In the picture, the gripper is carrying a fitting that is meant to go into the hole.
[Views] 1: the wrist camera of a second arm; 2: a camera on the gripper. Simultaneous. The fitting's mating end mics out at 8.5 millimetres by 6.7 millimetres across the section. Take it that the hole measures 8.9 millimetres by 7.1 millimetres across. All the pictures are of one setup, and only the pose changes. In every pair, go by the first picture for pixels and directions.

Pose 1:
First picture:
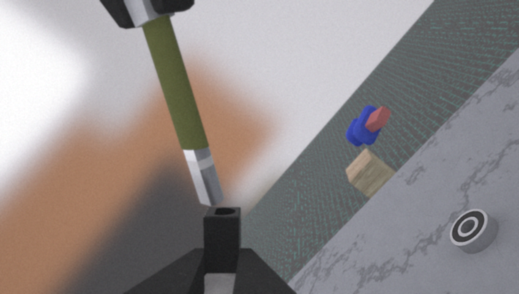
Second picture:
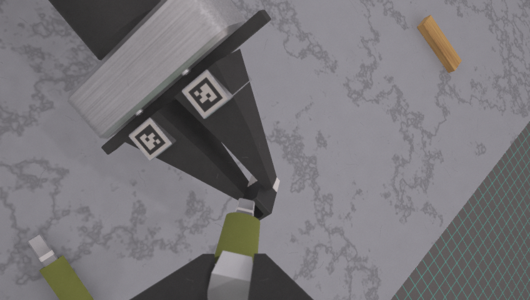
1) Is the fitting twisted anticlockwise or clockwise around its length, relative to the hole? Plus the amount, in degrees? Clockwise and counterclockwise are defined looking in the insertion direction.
anticlockwise, 38.2°

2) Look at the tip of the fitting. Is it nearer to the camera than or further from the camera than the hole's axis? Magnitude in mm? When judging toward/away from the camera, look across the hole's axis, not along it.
nearer, 8 mm

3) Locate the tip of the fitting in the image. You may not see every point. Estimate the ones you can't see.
(211, 201)

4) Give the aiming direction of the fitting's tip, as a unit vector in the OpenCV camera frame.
[0.26, 0.94, 0.22]

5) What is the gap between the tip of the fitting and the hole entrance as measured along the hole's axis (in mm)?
6 mm

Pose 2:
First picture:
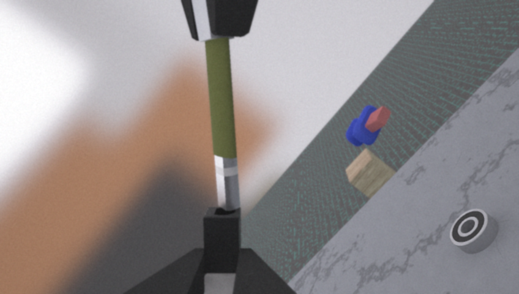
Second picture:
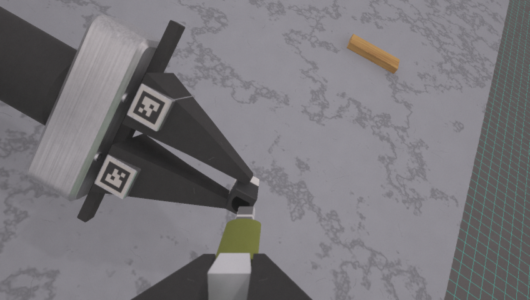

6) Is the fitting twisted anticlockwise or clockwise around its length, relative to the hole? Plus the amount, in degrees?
anticlockwise, 29.5°

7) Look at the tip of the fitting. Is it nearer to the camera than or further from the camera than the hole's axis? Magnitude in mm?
further, 4 mm

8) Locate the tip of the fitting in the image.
(228, 207)

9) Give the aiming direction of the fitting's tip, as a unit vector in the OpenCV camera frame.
[0.05, 0.98, 0.17]

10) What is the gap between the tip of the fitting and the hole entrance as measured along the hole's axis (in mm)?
0 mm
